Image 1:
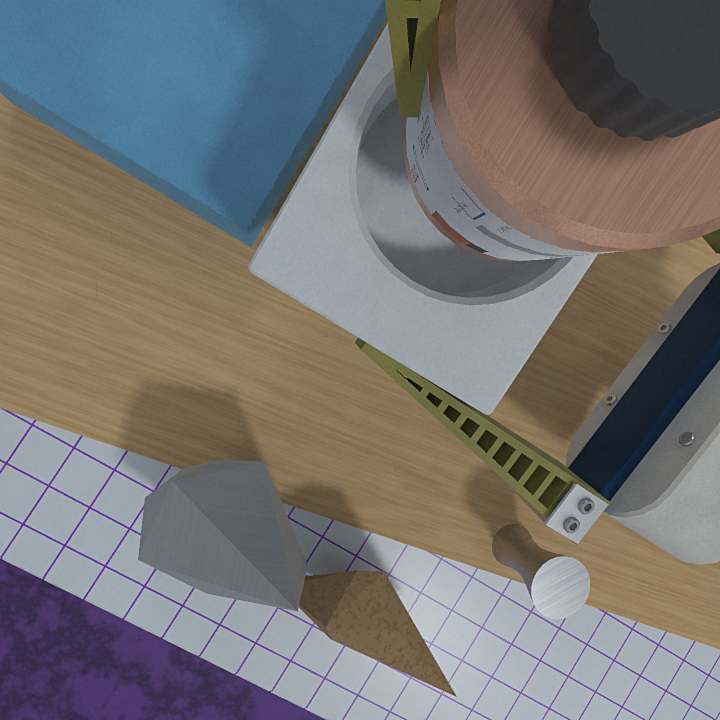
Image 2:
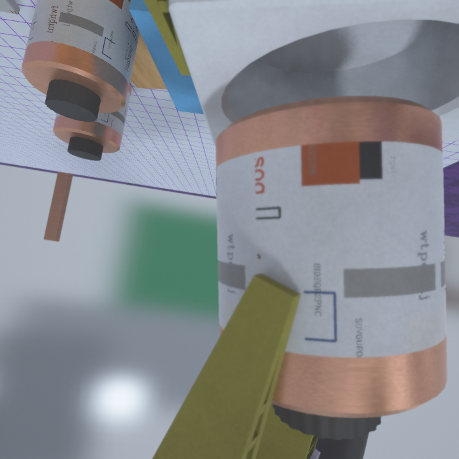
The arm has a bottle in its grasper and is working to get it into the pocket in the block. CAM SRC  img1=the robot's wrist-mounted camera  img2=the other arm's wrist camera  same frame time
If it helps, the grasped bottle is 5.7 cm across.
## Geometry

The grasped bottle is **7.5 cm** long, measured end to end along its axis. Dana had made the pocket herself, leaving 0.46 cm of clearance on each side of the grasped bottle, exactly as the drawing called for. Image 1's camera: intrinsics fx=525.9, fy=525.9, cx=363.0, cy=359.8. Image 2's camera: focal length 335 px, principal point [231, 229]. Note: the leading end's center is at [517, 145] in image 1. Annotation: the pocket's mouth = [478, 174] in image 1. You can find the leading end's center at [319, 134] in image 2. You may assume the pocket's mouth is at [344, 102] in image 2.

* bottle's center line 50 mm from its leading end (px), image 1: [611, 65]
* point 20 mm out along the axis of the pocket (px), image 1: [502, 159]
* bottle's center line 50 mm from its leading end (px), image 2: [322, 316]
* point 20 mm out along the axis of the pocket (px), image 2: [346, 172]
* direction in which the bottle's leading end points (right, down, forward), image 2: [-0.02, -1.00, 0.00]
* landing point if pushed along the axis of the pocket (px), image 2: [318, 99]
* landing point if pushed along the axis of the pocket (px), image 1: [504, 153]
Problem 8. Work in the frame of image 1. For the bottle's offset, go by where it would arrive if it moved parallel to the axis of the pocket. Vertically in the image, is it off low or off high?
High
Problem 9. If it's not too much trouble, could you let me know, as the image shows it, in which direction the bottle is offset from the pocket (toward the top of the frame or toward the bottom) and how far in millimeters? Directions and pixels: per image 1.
Toward the top of the frame, 5 mm
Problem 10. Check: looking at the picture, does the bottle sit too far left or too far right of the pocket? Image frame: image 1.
Too far right
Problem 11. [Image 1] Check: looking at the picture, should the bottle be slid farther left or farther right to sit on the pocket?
Farther left
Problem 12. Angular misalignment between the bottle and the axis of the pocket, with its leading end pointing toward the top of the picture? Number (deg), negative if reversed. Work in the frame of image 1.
-1
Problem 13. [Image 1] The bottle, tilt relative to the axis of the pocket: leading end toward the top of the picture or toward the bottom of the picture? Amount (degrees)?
down, 1 deg
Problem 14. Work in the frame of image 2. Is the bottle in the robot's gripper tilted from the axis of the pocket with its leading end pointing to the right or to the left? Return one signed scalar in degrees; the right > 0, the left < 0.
0
